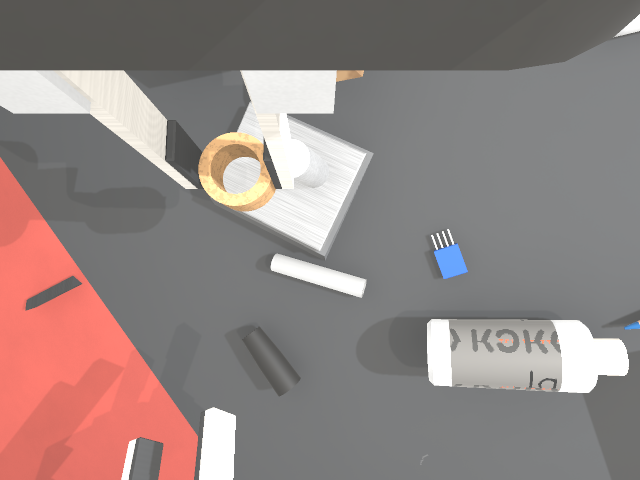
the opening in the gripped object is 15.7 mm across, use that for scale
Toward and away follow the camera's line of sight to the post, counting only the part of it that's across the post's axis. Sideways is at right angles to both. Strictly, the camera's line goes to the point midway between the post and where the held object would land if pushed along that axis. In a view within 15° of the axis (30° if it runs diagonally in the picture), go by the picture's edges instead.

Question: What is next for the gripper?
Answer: Swing the gripped object's rear end 8° down in the image and 10° farther from the camera, pivoting on its leading end. Shift the gripped object 13.5 mm up in the image and 7.0 mm closer to the camera. Then push it straight on.
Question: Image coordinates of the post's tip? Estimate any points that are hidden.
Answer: [291, 158]
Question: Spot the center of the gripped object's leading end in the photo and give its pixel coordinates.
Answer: [245, 178]
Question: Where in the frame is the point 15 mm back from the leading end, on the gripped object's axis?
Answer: [236, 170]
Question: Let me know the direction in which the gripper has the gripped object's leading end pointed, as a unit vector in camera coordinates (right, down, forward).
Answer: [0.00, 0.04, 1.00]
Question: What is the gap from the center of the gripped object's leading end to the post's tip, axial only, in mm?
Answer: 17.2 mm
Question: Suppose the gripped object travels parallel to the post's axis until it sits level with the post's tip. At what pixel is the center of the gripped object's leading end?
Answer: [262, 184]
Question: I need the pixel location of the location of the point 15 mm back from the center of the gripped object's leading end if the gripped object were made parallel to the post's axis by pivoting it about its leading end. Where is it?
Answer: [226, 173]
